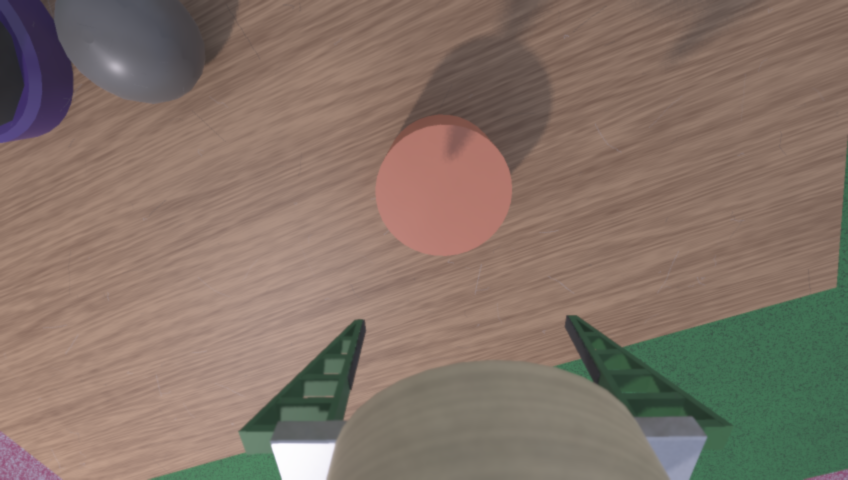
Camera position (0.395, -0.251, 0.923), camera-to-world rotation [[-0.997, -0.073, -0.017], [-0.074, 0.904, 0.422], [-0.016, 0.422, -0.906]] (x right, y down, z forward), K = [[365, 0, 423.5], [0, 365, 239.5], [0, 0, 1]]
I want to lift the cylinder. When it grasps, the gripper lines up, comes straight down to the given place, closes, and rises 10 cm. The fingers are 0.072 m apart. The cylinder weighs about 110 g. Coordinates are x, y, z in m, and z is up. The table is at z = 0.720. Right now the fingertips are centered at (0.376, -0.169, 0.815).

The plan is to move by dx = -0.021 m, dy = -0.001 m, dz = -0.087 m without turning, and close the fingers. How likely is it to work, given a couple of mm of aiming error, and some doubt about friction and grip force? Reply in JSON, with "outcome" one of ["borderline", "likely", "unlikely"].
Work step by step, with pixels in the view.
Open fingertips: (425, 231) and (550, 228)
Their height above the table: 0.008 m
Way in: a finger hits the cylinder at (423, 252).
Answer: {"outcome": "unlikely"}

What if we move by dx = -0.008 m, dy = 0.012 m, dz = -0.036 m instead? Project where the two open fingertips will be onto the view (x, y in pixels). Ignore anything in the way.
(395, 298) and (551, 294)

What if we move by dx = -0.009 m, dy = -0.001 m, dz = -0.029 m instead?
(397, 283) and (564, 279)
